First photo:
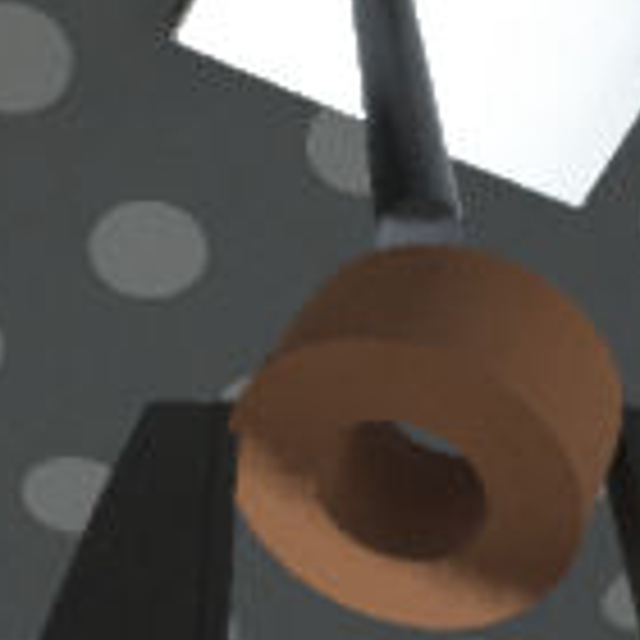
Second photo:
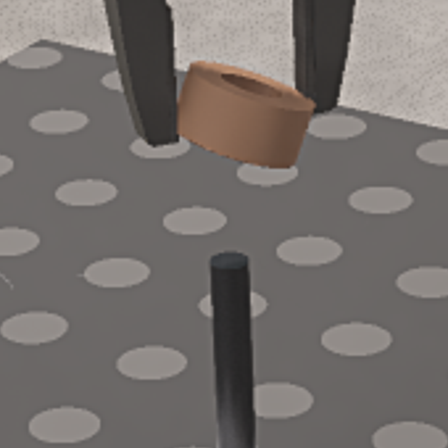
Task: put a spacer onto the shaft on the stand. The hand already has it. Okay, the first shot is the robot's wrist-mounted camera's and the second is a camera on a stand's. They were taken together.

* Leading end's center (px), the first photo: x=453, y=389
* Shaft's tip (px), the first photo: x=420, y=234
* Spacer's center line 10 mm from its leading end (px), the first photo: x=413, y=464
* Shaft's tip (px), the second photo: x=229, y=260
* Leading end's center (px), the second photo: x=232, y=143
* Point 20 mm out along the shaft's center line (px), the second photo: x=226, y=177
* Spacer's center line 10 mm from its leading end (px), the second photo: x=246, y=100
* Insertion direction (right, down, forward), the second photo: [0.08, 0.93, 0.37]
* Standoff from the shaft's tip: 29.7 mm
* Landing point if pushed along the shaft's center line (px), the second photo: x=237, y=267
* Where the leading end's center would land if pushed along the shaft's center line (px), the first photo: x=423, y=199
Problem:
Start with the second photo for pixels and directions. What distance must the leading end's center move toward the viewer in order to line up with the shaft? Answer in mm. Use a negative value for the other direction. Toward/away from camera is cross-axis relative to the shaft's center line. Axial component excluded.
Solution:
-3.7
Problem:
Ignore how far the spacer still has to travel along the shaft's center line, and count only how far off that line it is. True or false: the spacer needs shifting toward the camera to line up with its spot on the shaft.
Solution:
False
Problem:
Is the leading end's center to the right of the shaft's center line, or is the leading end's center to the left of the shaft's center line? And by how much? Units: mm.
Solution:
1.6 mm right
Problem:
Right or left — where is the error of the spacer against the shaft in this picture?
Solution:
Right
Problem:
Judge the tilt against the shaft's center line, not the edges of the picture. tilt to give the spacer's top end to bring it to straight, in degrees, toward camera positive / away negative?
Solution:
+10°
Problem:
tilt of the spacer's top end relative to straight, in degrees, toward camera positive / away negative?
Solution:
-10°
